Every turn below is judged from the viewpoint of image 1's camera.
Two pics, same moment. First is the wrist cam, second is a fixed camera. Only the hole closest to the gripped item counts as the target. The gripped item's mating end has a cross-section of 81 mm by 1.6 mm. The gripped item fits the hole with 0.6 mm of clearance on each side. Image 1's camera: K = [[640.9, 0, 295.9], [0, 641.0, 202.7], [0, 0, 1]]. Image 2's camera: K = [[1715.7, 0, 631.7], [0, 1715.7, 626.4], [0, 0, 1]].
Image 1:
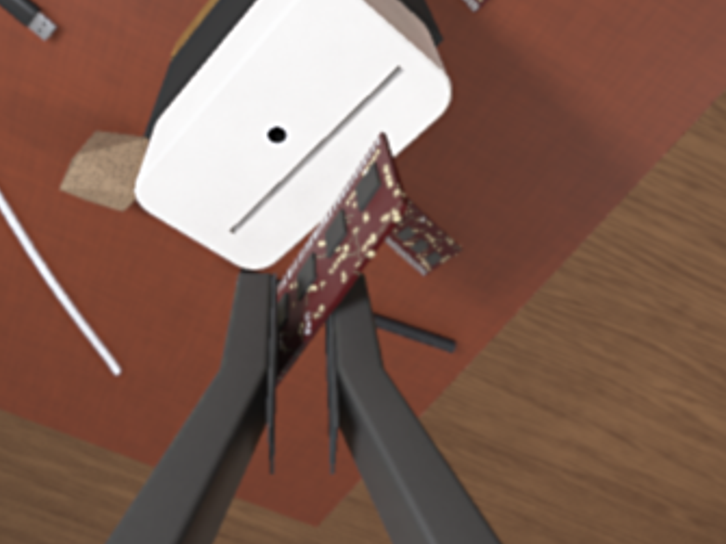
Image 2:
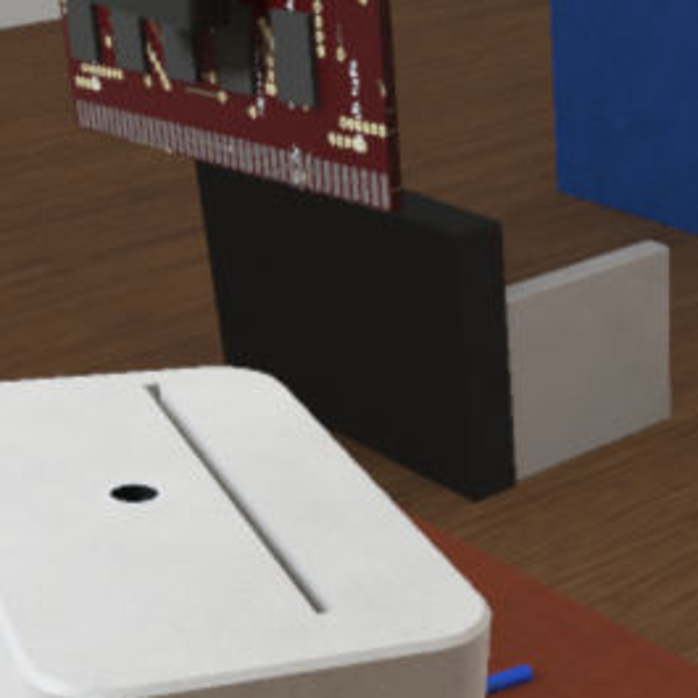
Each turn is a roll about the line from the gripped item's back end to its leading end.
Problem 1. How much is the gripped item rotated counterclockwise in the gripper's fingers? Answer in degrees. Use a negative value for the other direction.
-28
